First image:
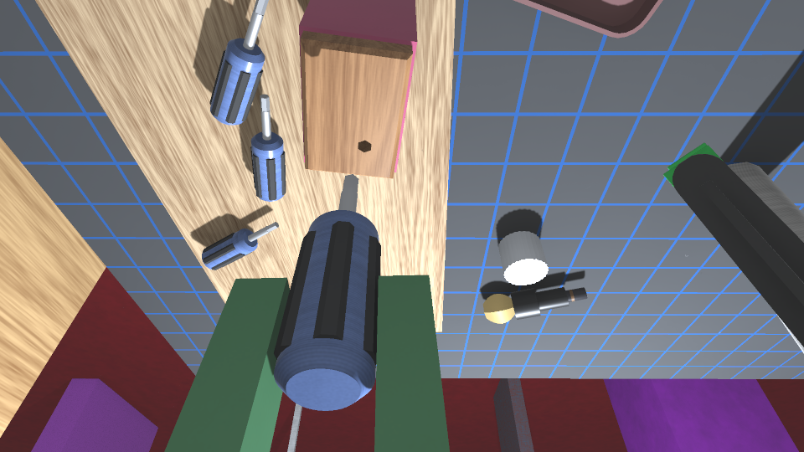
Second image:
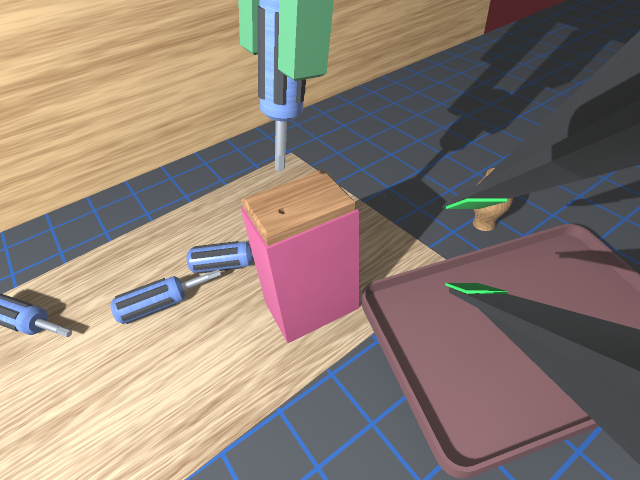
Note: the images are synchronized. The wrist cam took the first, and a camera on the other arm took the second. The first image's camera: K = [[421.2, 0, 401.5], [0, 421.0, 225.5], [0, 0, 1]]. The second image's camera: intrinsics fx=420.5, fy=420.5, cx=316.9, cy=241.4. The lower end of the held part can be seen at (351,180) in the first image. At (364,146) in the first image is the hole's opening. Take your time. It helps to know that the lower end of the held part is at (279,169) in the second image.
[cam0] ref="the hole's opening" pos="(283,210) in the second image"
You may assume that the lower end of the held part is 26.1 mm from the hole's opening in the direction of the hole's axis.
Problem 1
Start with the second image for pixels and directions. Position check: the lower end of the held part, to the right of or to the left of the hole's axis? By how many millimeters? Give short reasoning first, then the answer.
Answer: Tip at (279,169), hole at (283,210)
Gap along the axis ≈ 26.1 mm
Pushed straight in, it lands at (285,205)
Its miss has a component of 3.4 px to the right
Scale that way ≈ 1.7 px/mm
Offset = 3.4 / 1.7 = 2.0 mm
So: 2.0 mm right
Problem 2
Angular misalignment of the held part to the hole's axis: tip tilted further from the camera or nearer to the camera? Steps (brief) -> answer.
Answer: If it were straight, the held part would be seen about 55° from end-on
It's seen about 58° from end-on
Its back end leans 58 - 55 = 3° further from the camera, so its tip points nearer to the camera
So: Nearer
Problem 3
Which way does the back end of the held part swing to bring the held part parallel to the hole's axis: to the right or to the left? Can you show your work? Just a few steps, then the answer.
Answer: Tip at (279,169)
30 mm back along its center line: (281,117)
If it were straight, that would be at (271,119)
The difference has a component of 9.7 px to the right
At about 2.0 px/mm, that's 9.7 / 2.0 = 4.8 mm
Its back end leans asin(4.8 / 30) = 9° that way, so its tip points to the left
So: Left
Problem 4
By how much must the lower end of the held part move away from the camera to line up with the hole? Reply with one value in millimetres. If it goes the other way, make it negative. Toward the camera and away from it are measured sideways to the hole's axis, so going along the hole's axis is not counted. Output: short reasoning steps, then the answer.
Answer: The second image: tip at (279,169), hole at (283,210)
The first image: tip at (351,180), hole at (364,146)
Let g be the gap along the axis, d the offset away from the second image's camera, and s the offset to the right in the second image
s ≈ 2.0 mm
In the second image it looks 22.7 mm out along the axis: 0.76 g + 0.65 d = 22.7
In the first image it looks -3.5 mm across the axis (right is positive): -0.95 d + 0.3 s = -3.5
Solving: g = 26.2 mm, d = 4.3 mm
So: -4.3
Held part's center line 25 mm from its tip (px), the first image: (346,220)
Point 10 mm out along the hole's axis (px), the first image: (363,161)
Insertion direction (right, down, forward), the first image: [0.00, -0.72, 0.69]
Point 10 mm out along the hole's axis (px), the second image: (280,197)
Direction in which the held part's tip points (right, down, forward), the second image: [-0.08, 0.75, 0.66]
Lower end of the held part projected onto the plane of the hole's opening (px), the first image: (356,138)
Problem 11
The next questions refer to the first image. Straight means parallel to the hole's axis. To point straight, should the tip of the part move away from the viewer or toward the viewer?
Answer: toward
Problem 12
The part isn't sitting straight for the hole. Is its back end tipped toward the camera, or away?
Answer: Toward
